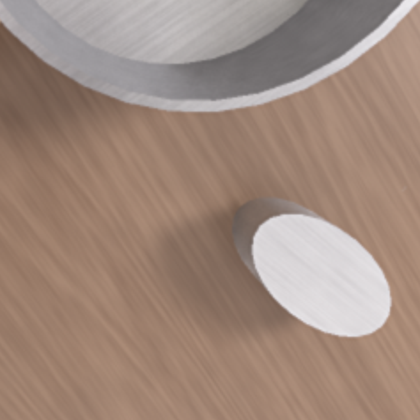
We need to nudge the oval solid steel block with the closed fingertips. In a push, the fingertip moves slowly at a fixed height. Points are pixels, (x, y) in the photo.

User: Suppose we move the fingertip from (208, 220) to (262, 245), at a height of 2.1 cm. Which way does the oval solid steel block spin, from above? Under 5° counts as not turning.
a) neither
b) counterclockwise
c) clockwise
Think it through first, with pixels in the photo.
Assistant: In the photo, it goes mostly right.
The center of mass is at (308, 265). Projected to the push's height, it's at (312, 268).
The push's line passes through the center of mass.
Pushing right, through the center of mass, slides it with almost no turn.
Answer: a
